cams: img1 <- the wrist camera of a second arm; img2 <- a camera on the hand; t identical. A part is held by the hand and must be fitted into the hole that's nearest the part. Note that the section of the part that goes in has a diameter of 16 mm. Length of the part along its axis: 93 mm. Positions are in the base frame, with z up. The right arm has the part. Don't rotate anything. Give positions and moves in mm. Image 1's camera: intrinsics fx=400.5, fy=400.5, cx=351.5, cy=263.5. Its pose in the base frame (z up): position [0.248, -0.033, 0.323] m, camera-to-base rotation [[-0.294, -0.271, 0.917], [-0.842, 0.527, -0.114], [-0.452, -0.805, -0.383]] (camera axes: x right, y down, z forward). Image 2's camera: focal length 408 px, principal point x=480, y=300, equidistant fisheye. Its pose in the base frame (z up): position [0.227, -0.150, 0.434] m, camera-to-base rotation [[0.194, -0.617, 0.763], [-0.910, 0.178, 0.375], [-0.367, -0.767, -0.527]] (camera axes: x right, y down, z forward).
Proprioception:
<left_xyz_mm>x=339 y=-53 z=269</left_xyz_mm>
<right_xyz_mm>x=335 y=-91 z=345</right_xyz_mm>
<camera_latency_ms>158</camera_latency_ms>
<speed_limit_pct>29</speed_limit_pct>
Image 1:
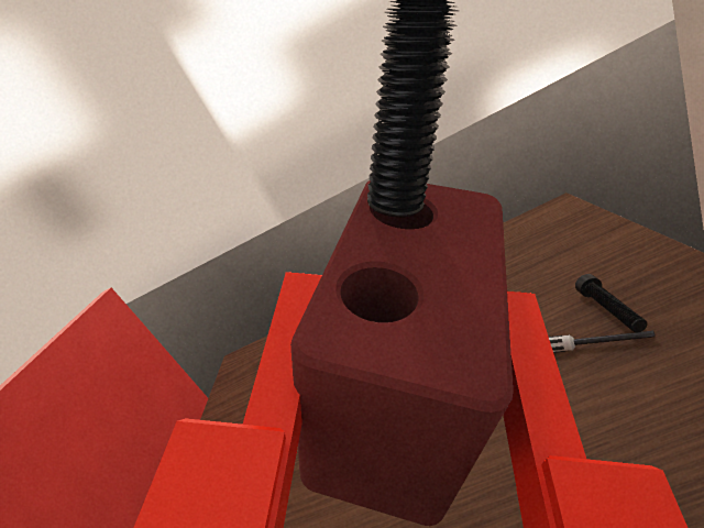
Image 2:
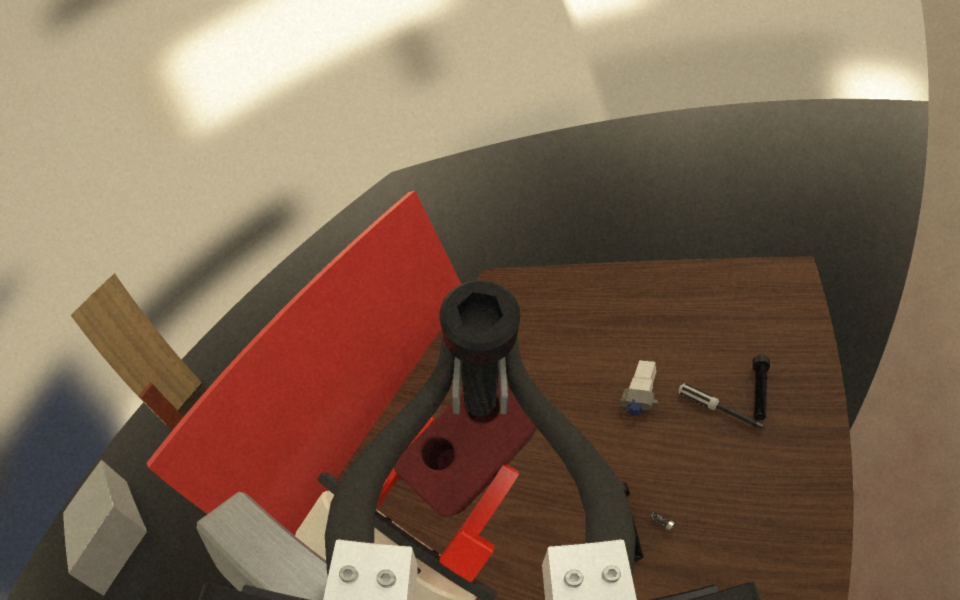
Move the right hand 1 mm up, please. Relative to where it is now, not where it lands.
x=0 y=0 z=1
